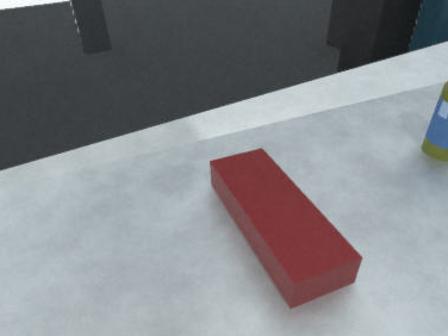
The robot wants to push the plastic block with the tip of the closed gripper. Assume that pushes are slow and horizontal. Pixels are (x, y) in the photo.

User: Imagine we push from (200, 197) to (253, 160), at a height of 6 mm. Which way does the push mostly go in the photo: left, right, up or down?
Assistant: right

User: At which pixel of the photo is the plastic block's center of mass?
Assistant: (274, 214)

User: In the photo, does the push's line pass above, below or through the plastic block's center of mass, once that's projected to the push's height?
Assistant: Above it

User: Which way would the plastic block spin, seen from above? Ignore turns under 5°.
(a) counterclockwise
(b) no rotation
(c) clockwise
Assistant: c
